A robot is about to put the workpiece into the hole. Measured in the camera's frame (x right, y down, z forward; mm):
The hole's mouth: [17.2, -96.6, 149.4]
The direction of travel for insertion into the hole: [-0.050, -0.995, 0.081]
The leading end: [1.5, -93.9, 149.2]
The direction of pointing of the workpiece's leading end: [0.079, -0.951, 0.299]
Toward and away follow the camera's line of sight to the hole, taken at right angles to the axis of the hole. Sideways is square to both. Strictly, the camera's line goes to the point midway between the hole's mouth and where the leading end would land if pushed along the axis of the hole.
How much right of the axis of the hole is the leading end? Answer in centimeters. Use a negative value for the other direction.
-1.56
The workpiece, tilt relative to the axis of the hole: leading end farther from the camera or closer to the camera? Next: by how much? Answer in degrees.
13.5° farther
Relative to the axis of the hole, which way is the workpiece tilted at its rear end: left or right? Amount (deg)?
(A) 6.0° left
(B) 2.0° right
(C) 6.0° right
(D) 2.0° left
A
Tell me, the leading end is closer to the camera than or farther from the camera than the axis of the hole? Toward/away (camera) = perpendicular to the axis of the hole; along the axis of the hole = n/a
Closer
